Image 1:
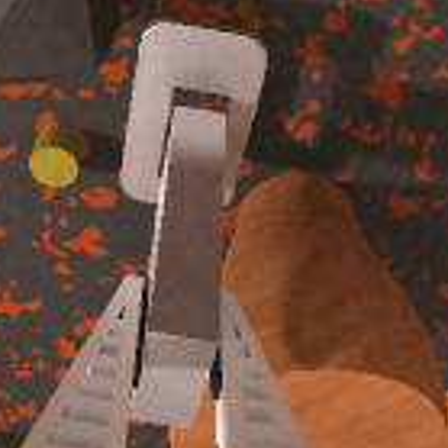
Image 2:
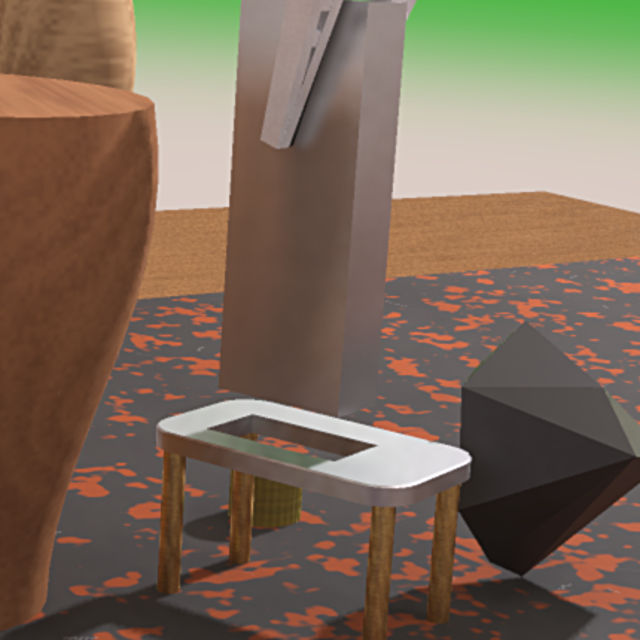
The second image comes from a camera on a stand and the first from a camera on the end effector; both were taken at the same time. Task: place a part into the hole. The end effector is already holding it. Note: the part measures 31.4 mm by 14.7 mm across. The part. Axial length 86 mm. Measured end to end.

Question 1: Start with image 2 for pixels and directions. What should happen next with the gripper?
It's lined up and straight, so guide it straight in.

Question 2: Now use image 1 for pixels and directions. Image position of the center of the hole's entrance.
(192, 137)

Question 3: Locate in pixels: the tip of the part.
(191, 153)

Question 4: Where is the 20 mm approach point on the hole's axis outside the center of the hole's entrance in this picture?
(189, 177)

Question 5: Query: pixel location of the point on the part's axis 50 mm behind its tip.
(181, 270)

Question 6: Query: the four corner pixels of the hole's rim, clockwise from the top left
(173, 86), (231, 96), (210, 185), (157, 176)

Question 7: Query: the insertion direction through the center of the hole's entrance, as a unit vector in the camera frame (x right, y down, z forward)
[0.10, -0.64, 0.76]

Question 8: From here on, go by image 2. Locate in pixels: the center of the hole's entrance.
(292, 436)

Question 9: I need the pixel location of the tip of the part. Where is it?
(296, 396)

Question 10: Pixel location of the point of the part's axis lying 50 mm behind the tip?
(312, 166)

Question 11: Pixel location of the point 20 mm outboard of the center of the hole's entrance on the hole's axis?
(297, 347)

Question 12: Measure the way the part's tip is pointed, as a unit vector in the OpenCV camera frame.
[-0.08, 0.97, 0.22]

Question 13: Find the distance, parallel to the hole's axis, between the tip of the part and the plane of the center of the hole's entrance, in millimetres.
9 mm

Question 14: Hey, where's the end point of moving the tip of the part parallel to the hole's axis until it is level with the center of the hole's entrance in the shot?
(294, 437)

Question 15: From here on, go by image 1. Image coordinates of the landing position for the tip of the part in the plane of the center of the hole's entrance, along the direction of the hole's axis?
(192, 136)

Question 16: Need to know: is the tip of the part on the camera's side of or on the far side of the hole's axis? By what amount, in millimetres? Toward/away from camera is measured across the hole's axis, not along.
camera's side, 1 mm

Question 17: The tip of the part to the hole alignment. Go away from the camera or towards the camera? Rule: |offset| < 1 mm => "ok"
ok
